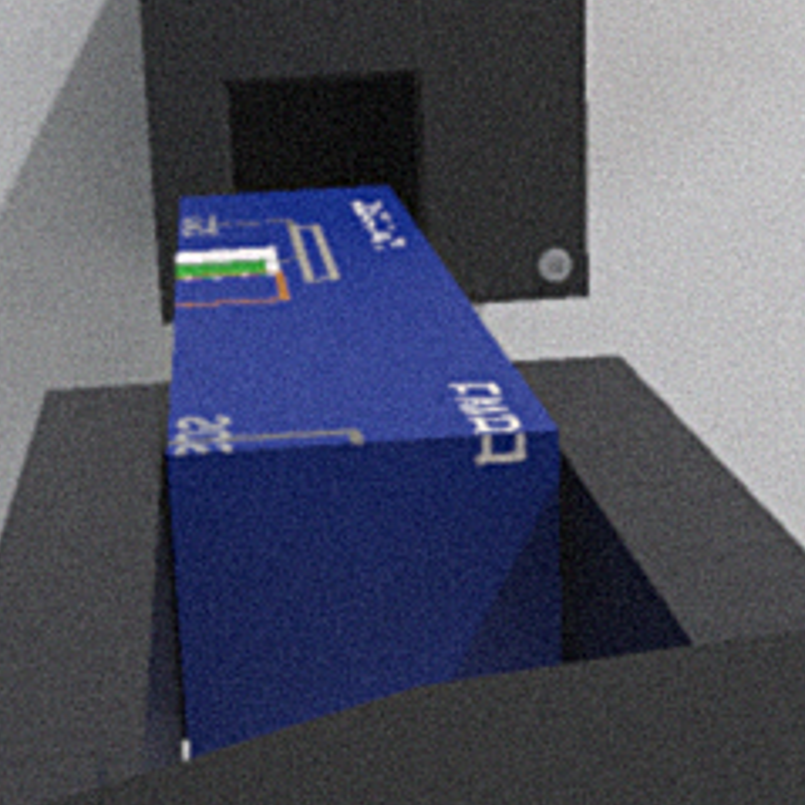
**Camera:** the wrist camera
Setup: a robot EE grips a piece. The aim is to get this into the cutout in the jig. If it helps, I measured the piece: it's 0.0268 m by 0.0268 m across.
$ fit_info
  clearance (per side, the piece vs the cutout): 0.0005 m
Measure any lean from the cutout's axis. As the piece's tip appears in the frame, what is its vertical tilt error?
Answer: Tip tilted up

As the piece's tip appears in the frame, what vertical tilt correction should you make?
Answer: Tip tilted down

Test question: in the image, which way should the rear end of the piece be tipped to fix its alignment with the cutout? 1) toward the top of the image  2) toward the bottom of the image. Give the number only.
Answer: 1

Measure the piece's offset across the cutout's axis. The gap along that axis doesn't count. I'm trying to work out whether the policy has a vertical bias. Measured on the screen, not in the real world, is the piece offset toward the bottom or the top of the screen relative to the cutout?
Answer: Bottom

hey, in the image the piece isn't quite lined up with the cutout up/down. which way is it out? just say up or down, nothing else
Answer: down

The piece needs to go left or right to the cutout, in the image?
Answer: Right

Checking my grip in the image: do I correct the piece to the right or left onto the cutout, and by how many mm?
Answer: Right, 7.9 mm

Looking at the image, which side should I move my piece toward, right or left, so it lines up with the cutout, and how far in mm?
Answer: Right, 7.9 mm
